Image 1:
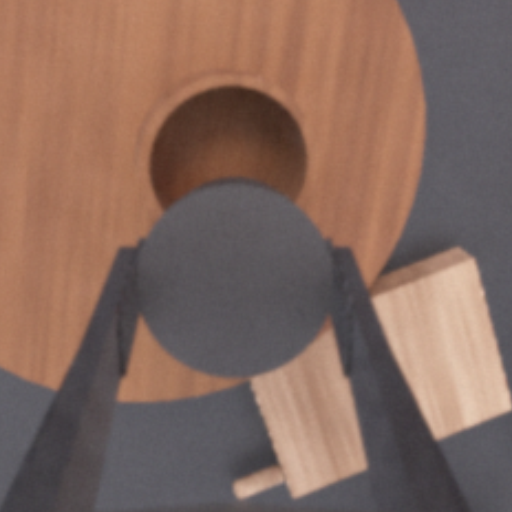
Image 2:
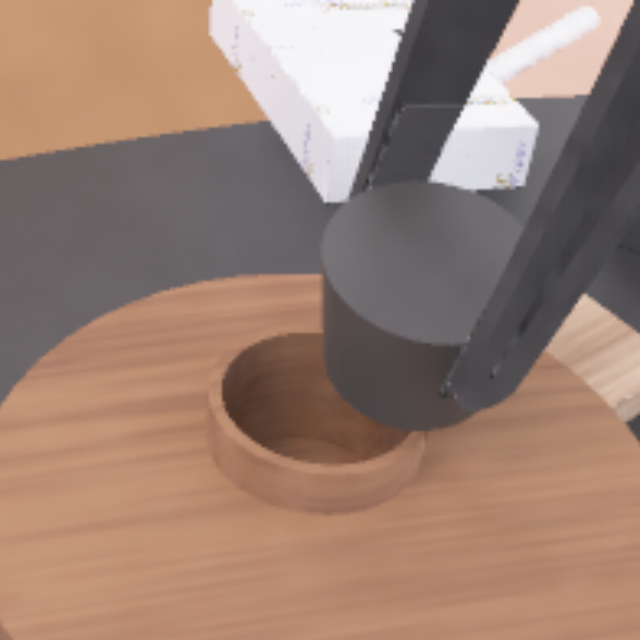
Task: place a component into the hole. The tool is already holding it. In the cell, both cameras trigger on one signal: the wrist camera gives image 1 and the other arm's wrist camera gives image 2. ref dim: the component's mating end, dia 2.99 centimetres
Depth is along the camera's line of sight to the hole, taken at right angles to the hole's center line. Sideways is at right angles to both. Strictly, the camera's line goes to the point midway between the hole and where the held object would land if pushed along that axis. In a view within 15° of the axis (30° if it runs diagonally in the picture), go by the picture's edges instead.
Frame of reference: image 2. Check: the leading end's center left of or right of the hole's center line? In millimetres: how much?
right, 12.7 mm
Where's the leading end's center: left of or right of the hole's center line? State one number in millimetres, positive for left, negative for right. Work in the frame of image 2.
-12.7
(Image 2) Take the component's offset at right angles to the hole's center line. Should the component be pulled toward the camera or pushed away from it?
pulled
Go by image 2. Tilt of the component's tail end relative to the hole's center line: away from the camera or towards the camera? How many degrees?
towards, 12°
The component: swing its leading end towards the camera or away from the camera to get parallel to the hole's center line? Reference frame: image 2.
towards
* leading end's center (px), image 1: (234, 248)
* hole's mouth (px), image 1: (229, 165)
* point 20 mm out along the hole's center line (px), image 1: (250, 193)
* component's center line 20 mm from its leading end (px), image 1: (234, 276)
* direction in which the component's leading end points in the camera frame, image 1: [0.00, -0.12, 0.99]
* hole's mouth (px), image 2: (320, 395)
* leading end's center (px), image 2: (410, 359)
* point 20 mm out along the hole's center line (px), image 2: (336, 293)
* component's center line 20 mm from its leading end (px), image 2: (429, 276)
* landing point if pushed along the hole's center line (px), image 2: (407, 375)
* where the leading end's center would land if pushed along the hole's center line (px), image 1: (231, 242)
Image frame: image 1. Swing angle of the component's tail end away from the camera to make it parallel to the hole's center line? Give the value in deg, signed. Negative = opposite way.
11
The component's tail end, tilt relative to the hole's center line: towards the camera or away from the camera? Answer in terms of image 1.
towards
